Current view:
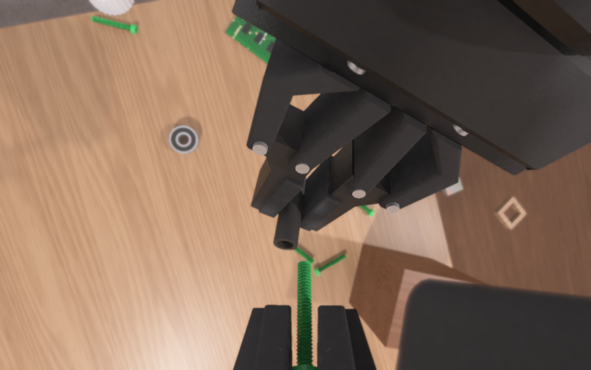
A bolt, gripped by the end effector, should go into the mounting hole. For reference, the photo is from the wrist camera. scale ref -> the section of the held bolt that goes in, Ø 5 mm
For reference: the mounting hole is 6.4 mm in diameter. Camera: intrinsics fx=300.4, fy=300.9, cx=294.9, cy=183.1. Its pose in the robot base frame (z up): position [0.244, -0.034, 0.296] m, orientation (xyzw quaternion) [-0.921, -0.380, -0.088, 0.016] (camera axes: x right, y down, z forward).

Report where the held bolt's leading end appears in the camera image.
(304, 263)
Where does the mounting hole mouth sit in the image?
(285, 244)
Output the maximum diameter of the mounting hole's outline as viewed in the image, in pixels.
16 px
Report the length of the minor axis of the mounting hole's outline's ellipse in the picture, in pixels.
7 px
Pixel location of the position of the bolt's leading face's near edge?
(305, 260)
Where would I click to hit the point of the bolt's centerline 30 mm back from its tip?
(304, 360)
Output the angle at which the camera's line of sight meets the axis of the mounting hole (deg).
64 deg
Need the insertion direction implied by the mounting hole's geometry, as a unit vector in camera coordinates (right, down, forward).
[0.12, -0.78, 0.61]
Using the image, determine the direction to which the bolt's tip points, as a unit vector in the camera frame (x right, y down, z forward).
[0.02, -0.75, 0.67]
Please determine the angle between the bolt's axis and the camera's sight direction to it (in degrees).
63 deg
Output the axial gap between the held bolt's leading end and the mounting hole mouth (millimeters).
9.4 mm
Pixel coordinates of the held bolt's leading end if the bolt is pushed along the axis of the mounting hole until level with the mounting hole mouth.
(306, 239)
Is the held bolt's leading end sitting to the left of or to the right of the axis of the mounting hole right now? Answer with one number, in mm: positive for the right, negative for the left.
7.9
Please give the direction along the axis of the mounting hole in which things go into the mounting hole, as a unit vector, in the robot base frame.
[-0.38, 0.70, -0.61]
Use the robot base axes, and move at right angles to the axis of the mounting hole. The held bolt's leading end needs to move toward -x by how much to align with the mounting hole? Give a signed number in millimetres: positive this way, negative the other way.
2.9
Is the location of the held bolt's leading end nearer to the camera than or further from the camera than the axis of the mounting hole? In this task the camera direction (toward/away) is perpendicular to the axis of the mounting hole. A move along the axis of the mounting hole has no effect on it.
Nearer
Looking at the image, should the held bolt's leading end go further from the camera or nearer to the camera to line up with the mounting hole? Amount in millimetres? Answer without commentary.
Further, 6.4 mm
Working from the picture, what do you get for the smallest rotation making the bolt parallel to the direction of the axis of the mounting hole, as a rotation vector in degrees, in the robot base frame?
[6, 0, -3]
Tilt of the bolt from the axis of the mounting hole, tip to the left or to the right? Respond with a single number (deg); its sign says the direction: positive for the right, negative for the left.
-6
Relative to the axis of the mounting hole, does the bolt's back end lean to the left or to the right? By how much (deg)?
Right, 6 deg
